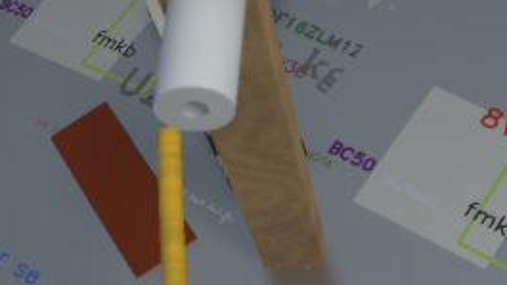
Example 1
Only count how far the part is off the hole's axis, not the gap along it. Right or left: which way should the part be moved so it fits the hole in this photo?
right
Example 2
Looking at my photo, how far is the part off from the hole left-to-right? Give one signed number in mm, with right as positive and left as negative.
-4.3 mm
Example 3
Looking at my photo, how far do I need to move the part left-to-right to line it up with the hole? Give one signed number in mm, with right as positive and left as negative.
+4.3 mm
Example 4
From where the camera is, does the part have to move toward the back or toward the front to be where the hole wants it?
front
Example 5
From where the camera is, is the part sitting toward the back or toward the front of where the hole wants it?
back
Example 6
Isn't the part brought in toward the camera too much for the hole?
No
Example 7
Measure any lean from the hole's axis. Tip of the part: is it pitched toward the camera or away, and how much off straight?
Toward, 4°
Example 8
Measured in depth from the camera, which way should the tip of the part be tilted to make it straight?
Away from the camera
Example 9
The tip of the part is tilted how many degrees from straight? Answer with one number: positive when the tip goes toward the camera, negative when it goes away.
+4°
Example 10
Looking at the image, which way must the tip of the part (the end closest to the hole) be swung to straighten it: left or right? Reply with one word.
right
